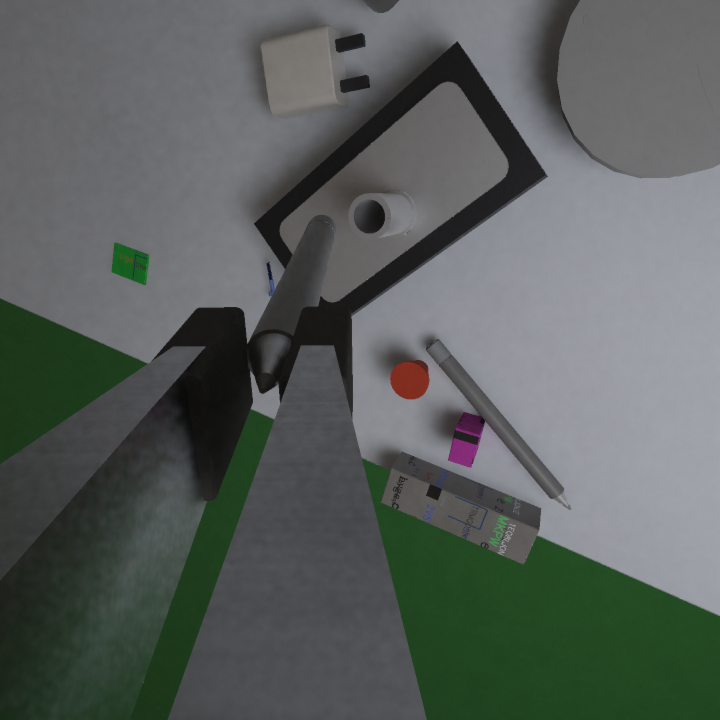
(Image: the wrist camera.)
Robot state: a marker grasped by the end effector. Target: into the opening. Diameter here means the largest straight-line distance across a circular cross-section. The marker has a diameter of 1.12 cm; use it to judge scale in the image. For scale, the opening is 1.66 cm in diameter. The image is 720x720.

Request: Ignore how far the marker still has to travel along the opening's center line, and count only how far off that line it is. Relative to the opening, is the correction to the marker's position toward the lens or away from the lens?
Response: Away from the lens
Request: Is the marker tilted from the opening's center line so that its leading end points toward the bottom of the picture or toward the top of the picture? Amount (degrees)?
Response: Up, 10°
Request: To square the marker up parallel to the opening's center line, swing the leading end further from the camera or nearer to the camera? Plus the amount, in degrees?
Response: Nearer, 18°
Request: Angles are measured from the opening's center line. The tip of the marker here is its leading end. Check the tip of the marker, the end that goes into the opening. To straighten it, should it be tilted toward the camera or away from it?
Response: Toward the camera
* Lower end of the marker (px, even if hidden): (322, 228)
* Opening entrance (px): (369, 216)
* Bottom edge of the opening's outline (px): (371, 233)
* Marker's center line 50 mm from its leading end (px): (310, 259)
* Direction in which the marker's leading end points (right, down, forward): [0.01, -0.40, 0.91]
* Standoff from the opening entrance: 65 mm
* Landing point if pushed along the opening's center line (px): (373, 221)
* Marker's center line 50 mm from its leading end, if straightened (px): (258, 237)
